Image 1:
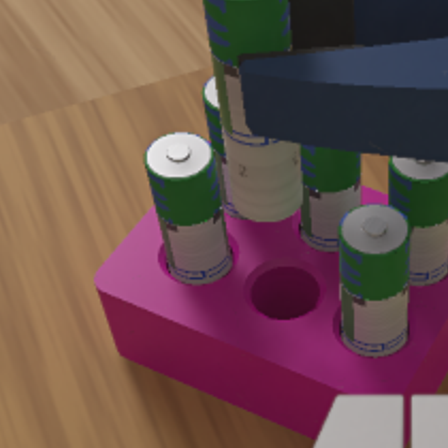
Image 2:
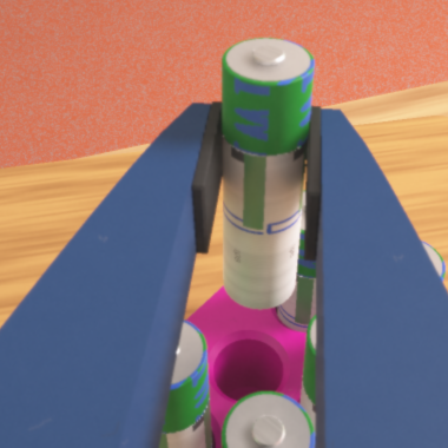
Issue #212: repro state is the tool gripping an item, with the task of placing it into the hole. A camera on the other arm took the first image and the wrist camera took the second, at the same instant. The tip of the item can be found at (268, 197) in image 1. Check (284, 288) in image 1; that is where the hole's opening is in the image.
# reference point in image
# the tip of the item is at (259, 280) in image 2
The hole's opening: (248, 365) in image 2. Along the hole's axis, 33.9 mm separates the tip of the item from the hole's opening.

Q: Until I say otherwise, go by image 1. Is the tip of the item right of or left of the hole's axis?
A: Left

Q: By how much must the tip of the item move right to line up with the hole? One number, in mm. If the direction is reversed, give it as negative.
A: 1.8

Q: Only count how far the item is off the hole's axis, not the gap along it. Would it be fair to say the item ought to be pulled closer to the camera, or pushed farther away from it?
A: pulled

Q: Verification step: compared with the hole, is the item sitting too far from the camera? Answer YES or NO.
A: YES

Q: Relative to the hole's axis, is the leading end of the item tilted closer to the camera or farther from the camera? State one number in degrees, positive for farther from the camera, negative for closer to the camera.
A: -1
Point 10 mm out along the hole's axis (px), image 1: (282, 265)
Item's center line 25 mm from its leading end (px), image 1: (259, 122)
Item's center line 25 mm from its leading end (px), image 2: (262, 208)
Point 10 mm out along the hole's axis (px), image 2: (248, 343)
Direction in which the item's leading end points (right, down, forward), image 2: [-0.02, 0.82, 0.57]
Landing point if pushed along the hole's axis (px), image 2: (257, 360)
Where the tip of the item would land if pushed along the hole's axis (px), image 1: (277, 282)

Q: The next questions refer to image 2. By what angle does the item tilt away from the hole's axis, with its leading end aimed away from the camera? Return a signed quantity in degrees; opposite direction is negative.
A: 0
